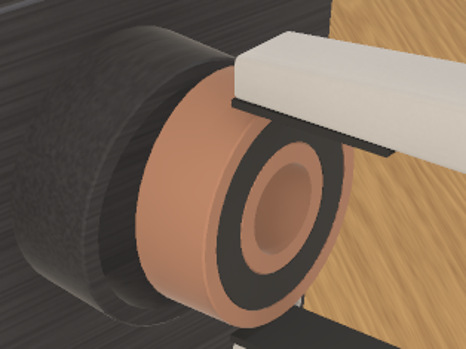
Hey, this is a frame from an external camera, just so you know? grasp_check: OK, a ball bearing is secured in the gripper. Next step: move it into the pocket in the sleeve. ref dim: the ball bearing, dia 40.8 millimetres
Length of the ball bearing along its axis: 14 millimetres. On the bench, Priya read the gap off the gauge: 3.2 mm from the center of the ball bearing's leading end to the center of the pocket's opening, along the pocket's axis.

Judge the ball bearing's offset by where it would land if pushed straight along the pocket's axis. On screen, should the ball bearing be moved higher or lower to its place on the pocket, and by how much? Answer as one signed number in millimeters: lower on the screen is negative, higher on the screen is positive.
-4 mm
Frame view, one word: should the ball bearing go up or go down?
down
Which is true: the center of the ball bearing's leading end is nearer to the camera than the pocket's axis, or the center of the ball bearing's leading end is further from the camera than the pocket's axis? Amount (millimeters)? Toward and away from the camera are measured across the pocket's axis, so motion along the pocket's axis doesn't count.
1 mm further
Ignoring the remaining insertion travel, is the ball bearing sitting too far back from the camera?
Yes.
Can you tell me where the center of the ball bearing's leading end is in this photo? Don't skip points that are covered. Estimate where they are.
(216, 184)
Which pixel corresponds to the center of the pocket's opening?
(189, 195)
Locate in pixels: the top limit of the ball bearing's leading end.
(262, 71)
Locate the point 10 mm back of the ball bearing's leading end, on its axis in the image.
(264, 202)
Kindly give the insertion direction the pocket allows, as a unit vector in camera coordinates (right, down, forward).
[-0.69, -0.35, 0.64]
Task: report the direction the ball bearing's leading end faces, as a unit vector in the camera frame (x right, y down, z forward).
[-0.75, -0.27, 0.61]
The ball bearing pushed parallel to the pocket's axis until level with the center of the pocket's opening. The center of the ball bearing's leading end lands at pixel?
(202, 177)
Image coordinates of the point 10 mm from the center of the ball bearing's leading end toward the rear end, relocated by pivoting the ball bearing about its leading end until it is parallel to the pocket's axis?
(261, 206)
